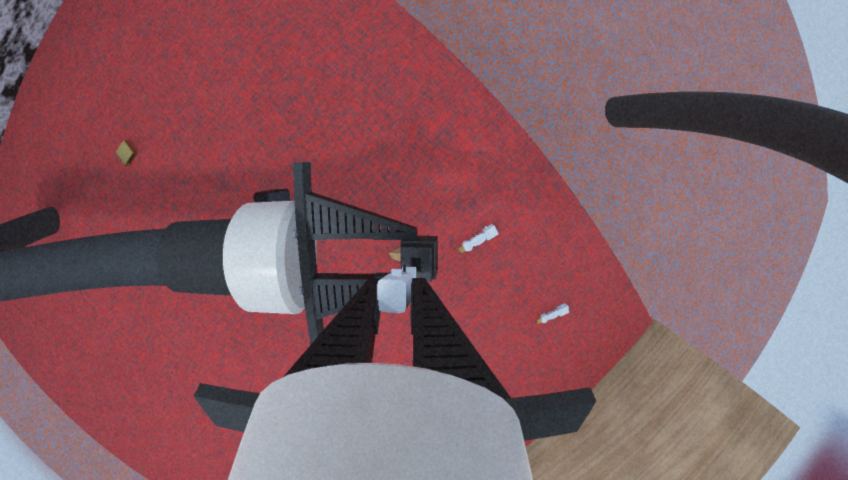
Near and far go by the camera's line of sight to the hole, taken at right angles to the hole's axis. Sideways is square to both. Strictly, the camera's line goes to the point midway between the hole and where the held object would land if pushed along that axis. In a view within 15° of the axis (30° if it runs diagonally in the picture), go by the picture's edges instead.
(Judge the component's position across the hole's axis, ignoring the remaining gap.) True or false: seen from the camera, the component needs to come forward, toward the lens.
True
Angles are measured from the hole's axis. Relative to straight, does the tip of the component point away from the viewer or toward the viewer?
away
